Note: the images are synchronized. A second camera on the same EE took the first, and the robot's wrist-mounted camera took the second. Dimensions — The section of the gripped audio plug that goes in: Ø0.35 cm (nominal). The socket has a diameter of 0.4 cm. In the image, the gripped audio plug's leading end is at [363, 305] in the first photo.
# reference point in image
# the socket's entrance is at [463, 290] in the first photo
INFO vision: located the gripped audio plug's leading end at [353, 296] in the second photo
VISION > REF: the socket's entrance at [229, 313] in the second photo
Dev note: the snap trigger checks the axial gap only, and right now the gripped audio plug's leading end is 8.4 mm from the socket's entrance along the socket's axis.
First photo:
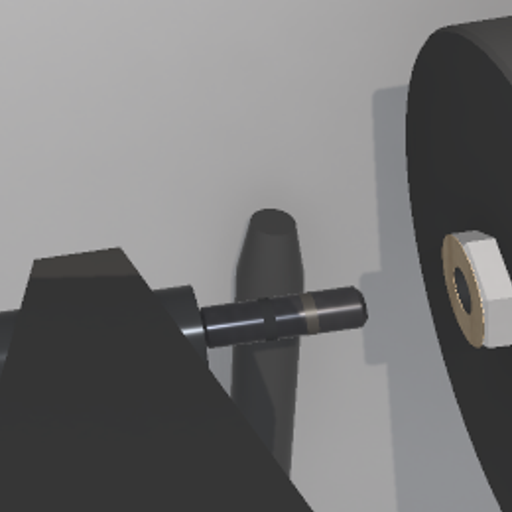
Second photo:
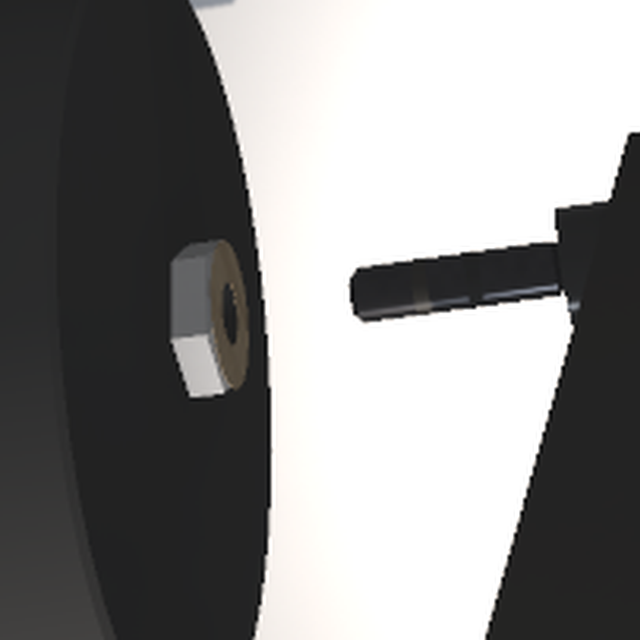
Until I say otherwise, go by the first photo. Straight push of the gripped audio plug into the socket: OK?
Yes. It's lined up and straight, so guide it straight in.
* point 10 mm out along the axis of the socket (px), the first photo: [343, 307]
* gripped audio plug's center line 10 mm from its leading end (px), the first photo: [245, 322]
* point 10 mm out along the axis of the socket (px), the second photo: [377, 293]
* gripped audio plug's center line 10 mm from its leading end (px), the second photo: [503, 275]
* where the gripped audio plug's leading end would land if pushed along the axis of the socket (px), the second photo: [229, 313]
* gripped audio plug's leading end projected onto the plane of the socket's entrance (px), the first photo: [463, 291]
